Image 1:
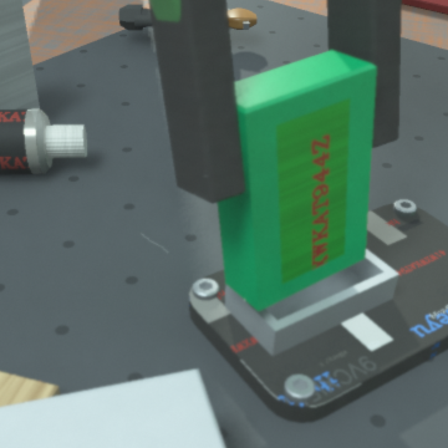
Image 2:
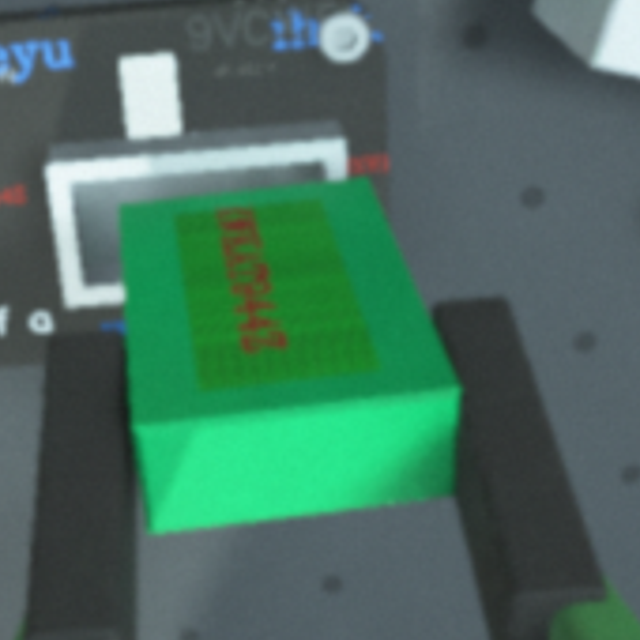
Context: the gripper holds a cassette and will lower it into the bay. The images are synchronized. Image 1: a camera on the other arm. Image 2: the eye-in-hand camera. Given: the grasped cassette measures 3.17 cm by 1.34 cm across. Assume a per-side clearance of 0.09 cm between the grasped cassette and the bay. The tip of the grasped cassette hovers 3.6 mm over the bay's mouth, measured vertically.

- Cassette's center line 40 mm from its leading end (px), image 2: x=290, y=420
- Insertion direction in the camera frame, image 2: [-0.03, -0.40, 0.92]
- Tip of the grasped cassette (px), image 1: x=296, y=273
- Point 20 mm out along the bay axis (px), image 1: x=324, y=210
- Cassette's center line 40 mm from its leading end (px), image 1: x=292, y=114
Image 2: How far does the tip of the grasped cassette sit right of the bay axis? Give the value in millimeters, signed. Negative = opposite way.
5.6
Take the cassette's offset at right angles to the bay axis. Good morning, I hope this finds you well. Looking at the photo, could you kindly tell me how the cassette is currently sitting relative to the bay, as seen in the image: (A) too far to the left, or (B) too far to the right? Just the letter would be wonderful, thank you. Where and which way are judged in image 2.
B
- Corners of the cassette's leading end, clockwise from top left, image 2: x=123, y=206, x=361, y=179, x=363, y=261, x=133, y=287
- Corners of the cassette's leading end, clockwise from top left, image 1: x=229, y=286, x=328, y=239, x=361, y=260, x=259, y=311
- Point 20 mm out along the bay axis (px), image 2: x=204, y=288
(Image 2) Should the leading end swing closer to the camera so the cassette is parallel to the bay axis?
No
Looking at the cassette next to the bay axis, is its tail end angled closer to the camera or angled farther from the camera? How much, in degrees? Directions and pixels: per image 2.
Farther, 7°
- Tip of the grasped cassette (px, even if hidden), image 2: x=246, y=234
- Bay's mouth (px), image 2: x=202, y=225
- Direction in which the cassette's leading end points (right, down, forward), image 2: [-0.10, -0.49, 0.86]
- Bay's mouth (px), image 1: x=313, y=277
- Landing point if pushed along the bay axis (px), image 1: x=294, y=284
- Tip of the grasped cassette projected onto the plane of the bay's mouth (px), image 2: x=244, y=224
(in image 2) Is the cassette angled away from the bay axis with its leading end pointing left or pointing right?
Left
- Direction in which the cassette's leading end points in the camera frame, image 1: [0.09, 0.78, 0.62]
